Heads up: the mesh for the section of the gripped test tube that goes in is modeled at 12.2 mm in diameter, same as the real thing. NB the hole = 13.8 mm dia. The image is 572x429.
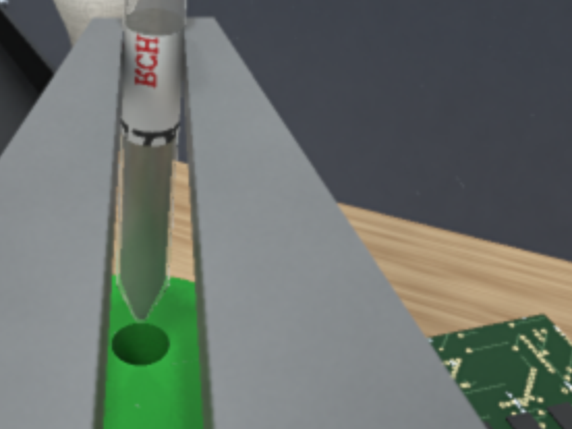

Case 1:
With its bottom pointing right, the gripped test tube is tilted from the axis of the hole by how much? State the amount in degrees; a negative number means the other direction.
-2

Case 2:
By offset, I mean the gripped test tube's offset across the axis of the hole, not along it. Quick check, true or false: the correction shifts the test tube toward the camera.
False

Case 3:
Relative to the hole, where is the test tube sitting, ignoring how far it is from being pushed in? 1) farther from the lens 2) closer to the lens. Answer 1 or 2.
2

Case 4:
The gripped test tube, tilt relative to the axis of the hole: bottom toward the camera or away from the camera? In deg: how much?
Away, 3°
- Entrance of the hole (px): [140, 343]
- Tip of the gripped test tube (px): [140, 317]
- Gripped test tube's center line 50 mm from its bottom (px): [149, 132]
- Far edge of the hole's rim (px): [140, 322]
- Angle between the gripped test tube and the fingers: 88°
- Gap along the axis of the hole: 9.0 mm
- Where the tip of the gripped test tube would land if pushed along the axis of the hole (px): [140, 349]
